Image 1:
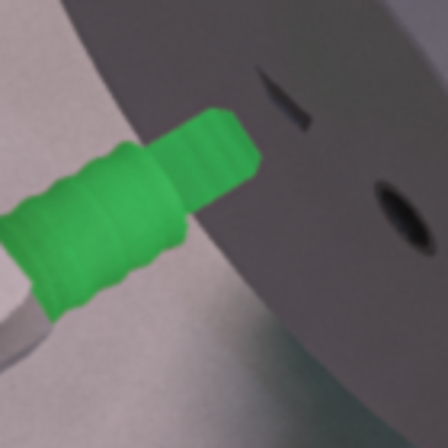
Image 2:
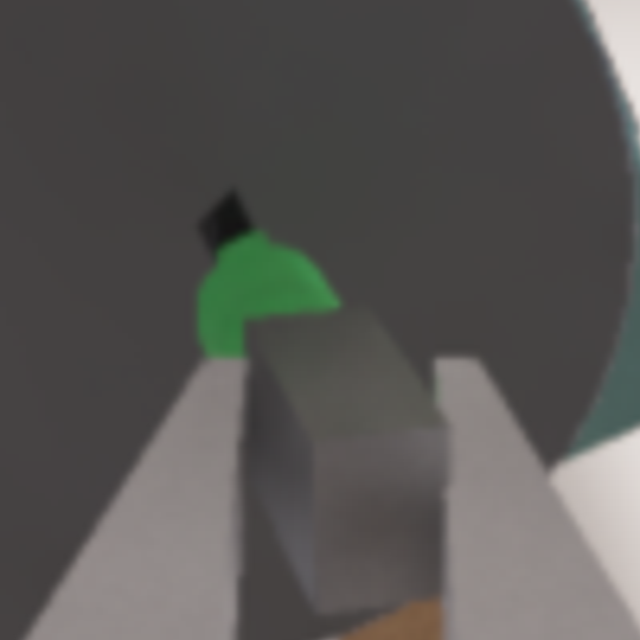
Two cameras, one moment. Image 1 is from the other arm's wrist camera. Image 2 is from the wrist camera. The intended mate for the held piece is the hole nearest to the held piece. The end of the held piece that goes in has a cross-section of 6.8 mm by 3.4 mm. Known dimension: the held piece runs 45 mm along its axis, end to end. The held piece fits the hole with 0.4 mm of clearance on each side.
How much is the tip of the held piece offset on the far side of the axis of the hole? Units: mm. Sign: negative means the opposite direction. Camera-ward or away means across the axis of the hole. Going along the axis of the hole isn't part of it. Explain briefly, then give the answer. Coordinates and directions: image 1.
Image 1: tip at (241, 138), hole at (285, 104)
Image 2: tip at (236, 266), hole at (231, 239)
Let g be the gap along the axis, d the offset away from image 1's camera, and s the offset downward in image 1
s ≈ 0.1 mm
In image 1 it looks 4.8 mm out along the axis: 0.95 g + 0.31 d = 4.8
In image 2 it looks 0.2 mm across the axis (right is positive): -0.99 d - 0.12 s = 0.2
Solving: g = 5.1 mm, d = -0.2 mm
So: -0.2

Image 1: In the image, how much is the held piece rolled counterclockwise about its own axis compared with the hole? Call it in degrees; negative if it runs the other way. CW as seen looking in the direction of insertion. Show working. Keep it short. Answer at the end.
Across its tip, its midline runs from (227, 116) to (256, 160)
Matched to the hole, that would run from (225, 122) to (258, 154)
So it's rolled about 24° clockwise
So: -24

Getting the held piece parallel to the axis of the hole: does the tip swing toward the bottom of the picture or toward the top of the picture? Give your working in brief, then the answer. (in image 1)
Tip at (241, 138)
20 mm back along its center line: (54, 252)
If it were straight, that would be at (58, 277)
The difference has a component of 22.4 px toward the top of the picture
At about 12.11 px/mm, that's 22.4 / 12.11 = 1.8 mm
Its back end leans asin(1.8 / 20) = 5° that way, so its tip points toward the bottom of the picture
So: Up

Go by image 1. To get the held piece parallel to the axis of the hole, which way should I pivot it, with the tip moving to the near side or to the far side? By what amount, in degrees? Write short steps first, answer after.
If it were straight, the held piece would be seen about 73° from end-on
It's seen about 64° from end-on
Its back end leans 73 - 64 = 9° to the near side, so its tip points to the far side
So: 9 degrees to the near side
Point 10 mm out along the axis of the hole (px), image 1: (197, 171)
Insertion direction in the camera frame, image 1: [0.76, -0.53, 0.37]
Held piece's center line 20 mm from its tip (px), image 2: (291, 362)
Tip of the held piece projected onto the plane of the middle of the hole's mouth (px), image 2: (234, 239)
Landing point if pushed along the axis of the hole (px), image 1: (286, 104)
